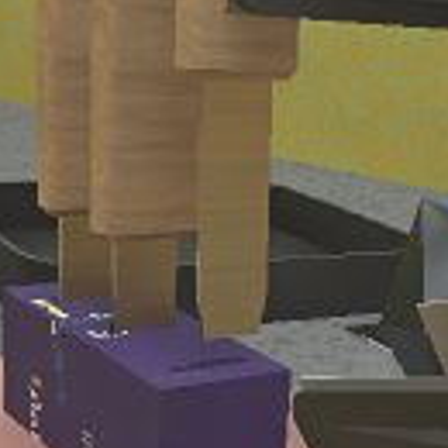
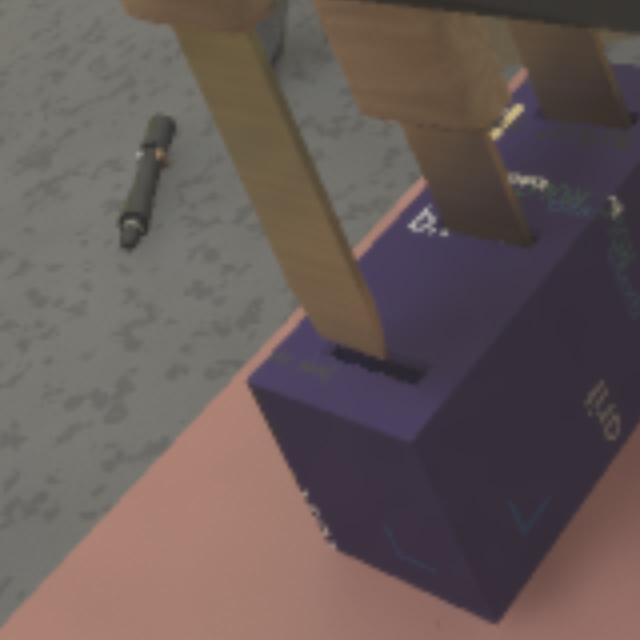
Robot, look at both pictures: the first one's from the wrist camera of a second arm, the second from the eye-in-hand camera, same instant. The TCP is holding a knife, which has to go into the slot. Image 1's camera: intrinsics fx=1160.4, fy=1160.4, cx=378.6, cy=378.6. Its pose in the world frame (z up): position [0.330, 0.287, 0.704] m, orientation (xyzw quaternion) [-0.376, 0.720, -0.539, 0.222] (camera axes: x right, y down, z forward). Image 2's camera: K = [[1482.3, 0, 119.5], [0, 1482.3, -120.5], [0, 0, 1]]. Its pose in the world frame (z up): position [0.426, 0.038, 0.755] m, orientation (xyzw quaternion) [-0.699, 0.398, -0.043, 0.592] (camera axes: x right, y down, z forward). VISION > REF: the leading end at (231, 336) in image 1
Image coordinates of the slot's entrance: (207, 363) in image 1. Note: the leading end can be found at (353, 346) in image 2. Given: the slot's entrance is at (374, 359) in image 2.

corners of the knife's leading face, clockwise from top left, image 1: (203, 338), (256, 332), (258, 333), (205, 339)
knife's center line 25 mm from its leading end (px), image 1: (234, 208)
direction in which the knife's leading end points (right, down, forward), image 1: [-0.06, 0.95, 0.30]
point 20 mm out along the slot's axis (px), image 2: (316, 237)
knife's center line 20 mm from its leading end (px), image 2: (296, 216)
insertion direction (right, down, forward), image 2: [0.41, 0.86, 0.30]
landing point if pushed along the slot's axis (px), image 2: (372, 385)
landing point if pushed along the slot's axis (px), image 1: (229, 367)

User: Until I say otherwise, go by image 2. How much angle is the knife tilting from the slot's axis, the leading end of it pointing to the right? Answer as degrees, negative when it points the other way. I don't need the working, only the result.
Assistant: -1.2

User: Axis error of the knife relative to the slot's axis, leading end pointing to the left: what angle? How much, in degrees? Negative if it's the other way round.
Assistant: +1.2

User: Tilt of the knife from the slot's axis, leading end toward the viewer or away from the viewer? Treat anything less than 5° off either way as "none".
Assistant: none

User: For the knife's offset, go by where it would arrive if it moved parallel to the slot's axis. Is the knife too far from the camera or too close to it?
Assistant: Too close to the camera, by 4.5 mm.

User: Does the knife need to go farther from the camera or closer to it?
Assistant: Farther from the camera, by 4.5 mm.

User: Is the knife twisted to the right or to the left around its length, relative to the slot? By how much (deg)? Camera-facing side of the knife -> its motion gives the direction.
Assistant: 3.0° left

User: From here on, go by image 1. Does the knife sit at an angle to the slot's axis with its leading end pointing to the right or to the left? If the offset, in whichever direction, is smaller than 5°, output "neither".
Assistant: neither

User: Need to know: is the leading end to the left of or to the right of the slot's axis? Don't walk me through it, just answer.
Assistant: right

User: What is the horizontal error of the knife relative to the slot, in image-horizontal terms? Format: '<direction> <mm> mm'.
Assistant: right 4.4 mm
